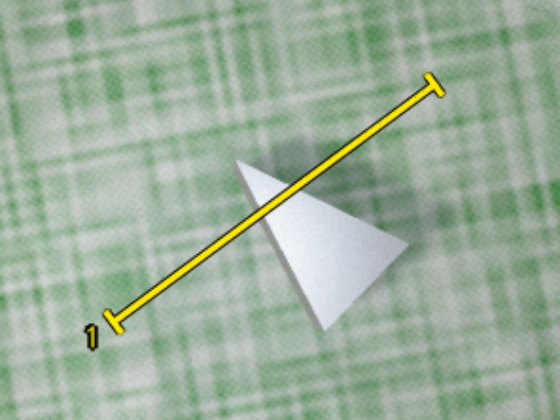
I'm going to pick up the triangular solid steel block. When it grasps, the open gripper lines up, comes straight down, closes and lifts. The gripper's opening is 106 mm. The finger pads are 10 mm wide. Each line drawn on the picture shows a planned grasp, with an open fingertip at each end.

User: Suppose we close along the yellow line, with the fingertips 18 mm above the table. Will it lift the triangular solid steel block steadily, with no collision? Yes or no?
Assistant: Yes
